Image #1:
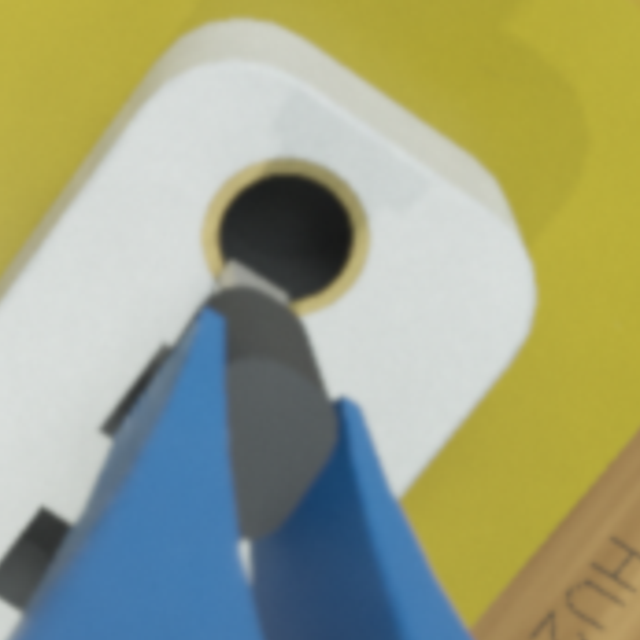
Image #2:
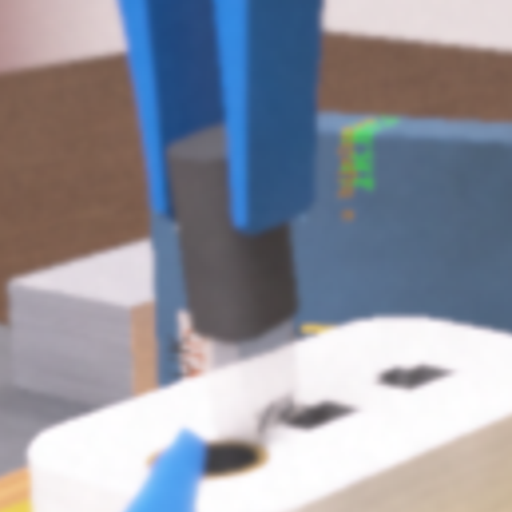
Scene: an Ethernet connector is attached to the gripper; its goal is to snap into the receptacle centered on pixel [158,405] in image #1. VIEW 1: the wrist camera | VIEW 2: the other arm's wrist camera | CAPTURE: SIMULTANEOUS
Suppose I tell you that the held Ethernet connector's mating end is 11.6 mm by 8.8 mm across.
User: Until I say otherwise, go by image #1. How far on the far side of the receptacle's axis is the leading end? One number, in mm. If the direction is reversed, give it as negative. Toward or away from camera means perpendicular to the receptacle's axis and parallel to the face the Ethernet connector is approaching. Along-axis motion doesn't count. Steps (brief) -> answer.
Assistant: Image #1: leading end at [226, 323], receptacle at [158, 405]
Image #2: leading end at [258, 423], receptacle at [317, 416]
Let g be the gap along the axis, d the offset away from image #1's camera, and s the offset to the right in image #1
s ≈ 5.8 mm
In image #1 it looks -9.2 mm out along the axis: 0.4 g + 0.91 d - 0.03 s = -9.2
In image #2 it looks -0.8 mm out along the axis: 0.95 g + 0.31 d + 0.07 s = -0.8
Solving: g = 2.3 mm, d = -10.9 mm
So: -10.9

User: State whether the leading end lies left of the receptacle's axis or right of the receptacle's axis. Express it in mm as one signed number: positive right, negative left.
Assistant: 5.8

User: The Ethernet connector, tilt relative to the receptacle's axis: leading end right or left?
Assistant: Left

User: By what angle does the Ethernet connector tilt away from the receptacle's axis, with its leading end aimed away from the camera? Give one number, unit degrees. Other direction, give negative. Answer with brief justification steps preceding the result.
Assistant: If it were straight, the Ethernet connector would be seen about 21° from end-on
It's seen about 15° from end-on
Its back end leans 21 - 15 = 6° toward the camera, so its leading end points away from the camera
So: 6
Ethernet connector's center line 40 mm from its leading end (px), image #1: [246, 449]
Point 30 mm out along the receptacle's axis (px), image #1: [135, 541]
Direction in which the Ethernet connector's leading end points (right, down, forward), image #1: [-0.05, -0.16, 0.99]
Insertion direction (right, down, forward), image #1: [0.03, -0.27, 0.96]
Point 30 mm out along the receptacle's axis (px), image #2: [312, 208]
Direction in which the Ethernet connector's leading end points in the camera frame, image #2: [0.11, 0.93, 0.35]
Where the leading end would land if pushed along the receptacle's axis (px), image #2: [259, 439]
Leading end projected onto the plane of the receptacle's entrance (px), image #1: [227, 315]
